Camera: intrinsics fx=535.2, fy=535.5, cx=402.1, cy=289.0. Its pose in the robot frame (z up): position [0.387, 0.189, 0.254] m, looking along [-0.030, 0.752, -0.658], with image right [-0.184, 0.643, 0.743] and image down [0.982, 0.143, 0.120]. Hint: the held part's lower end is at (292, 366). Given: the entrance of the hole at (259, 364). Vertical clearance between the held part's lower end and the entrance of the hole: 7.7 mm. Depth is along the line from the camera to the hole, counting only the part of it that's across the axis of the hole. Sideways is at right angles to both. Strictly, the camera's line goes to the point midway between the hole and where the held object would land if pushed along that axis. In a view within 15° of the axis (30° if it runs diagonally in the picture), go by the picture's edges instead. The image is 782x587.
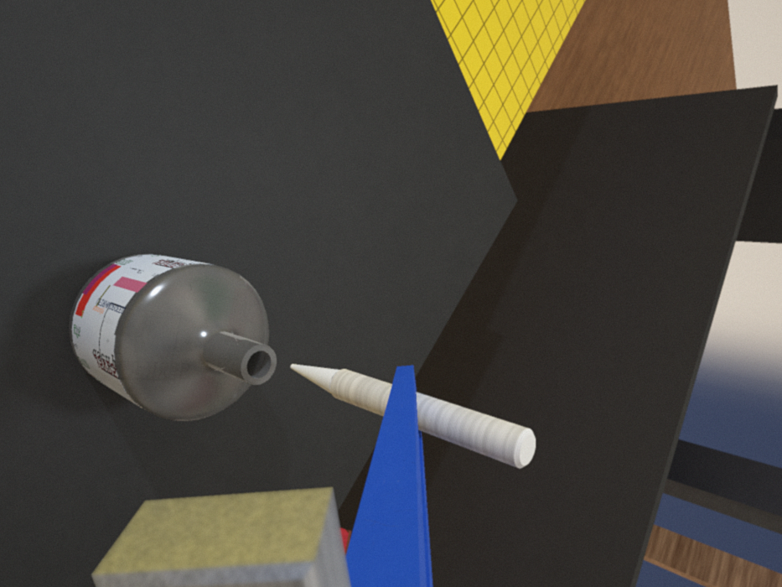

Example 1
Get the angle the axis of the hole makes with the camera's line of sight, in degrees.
36°
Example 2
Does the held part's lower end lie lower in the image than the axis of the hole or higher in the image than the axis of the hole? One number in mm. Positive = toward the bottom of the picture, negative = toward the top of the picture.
-3.4
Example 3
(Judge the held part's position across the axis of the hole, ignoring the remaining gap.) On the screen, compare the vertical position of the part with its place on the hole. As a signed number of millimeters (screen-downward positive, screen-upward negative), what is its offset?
-3.4 mm
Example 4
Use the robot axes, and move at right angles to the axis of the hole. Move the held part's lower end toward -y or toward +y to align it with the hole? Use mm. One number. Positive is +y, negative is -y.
-8.6
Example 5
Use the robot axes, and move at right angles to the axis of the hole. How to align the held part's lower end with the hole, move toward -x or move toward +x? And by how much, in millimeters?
+x, 1.3 mm
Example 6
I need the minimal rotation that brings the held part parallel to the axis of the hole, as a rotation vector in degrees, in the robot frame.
[0, 0, 0]
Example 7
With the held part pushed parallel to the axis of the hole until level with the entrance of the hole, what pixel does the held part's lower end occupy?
(279, 361)
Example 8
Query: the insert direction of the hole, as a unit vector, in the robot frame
[0.00, 0.00, -1.00]
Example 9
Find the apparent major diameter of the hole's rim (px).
29 px
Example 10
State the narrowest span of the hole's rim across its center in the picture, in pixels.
23 px
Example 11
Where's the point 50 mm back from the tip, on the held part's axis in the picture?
(395, 402)
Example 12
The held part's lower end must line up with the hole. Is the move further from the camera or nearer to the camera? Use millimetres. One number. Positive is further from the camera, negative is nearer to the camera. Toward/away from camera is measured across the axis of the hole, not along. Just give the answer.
-8.0
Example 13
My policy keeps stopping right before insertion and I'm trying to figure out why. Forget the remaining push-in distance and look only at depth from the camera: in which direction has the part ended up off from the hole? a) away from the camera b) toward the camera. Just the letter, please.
a
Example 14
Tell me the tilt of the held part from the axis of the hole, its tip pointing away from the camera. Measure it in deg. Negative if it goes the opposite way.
0
